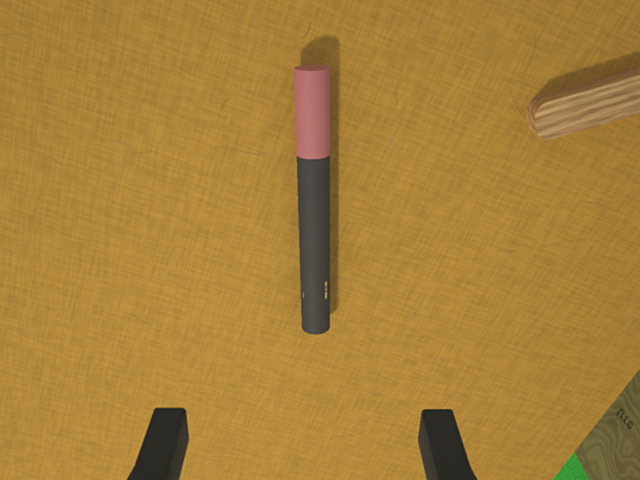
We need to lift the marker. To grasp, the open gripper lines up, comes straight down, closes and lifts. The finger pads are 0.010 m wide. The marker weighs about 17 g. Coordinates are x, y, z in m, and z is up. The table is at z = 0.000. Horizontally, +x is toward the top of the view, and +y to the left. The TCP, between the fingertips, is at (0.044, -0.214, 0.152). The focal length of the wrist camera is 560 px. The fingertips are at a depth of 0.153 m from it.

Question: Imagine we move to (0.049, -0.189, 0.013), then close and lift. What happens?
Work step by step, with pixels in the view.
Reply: Open fingertips: (192, 205) and (321, 207)
Their height above the table: 0.013 m
Way in: a finger hits the marker at (322, 218).
Answer: A finger hits the marker on the way in.
